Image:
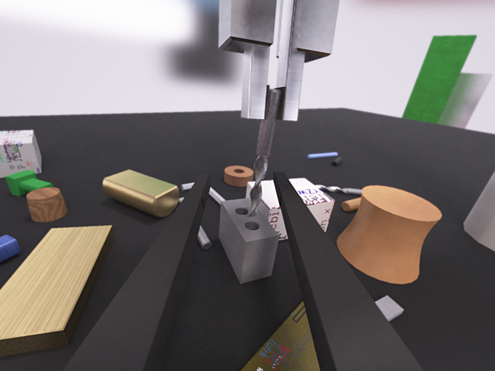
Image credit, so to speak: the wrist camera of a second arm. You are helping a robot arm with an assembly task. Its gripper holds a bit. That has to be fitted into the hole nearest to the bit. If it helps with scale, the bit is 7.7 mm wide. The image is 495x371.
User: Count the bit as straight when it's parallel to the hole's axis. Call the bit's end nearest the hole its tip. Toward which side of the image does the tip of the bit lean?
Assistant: Left
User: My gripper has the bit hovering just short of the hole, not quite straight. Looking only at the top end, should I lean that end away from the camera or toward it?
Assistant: Away from the camera.
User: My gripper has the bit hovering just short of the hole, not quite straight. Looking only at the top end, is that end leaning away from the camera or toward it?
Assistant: Toward the camera.
